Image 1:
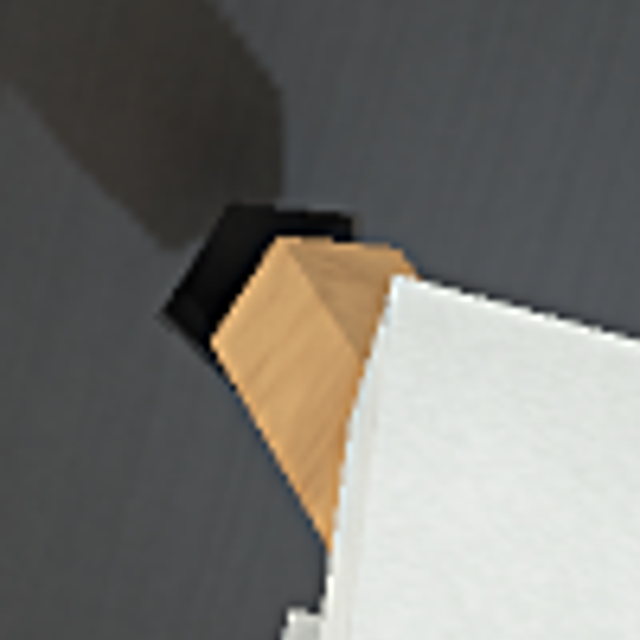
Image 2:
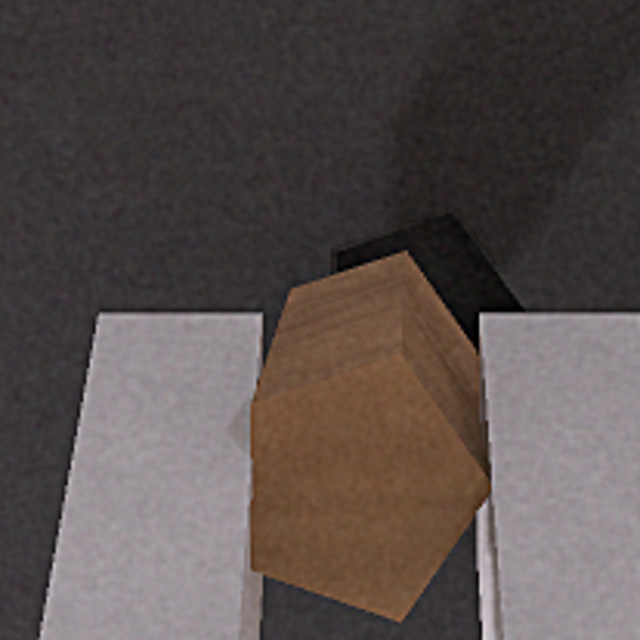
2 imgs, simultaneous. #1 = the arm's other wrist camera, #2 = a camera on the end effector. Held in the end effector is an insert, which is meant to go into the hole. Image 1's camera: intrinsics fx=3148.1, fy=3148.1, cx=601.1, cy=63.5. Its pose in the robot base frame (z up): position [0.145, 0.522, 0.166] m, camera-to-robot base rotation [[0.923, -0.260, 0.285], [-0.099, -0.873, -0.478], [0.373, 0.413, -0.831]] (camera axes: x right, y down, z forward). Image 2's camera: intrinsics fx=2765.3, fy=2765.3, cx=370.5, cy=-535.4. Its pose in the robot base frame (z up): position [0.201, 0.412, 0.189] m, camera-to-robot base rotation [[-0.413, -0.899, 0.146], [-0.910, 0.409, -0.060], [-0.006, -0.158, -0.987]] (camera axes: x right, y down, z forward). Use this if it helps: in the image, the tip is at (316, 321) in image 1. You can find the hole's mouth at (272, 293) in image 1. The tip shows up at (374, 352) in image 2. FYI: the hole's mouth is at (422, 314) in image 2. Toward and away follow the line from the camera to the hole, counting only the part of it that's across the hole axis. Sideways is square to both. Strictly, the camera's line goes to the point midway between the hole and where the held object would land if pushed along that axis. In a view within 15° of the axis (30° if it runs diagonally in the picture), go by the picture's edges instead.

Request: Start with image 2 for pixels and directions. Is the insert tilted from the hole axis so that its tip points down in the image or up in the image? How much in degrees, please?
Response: 0°
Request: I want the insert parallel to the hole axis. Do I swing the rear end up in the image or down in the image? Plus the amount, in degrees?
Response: 0°
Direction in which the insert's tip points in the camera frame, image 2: [0.02, 0.16, 0.99]
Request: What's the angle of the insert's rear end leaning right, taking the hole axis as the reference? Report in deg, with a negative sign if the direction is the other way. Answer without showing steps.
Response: -1
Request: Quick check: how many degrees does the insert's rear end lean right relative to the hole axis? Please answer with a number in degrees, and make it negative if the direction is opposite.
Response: -1
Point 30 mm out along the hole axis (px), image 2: (429, 396)
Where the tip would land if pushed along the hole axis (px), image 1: (271, 248)
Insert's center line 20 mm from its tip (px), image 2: (367, 411)
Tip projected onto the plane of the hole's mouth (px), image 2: (375, 329)
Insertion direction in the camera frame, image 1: [-0.37, -0.41, 0.83]
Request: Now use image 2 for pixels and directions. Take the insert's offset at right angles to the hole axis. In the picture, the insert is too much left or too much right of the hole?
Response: Too much left
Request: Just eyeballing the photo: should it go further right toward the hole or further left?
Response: It should go further right.
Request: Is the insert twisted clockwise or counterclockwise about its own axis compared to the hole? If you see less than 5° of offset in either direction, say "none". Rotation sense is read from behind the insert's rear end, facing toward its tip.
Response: none
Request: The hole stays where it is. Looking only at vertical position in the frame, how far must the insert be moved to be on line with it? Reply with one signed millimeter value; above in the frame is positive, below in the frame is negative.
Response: +0.9 mm
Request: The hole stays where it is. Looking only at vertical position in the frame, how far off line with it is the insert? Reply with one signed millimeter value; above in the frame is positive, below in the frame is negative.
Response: -0.9 mm
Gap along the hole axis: 9.1 mm
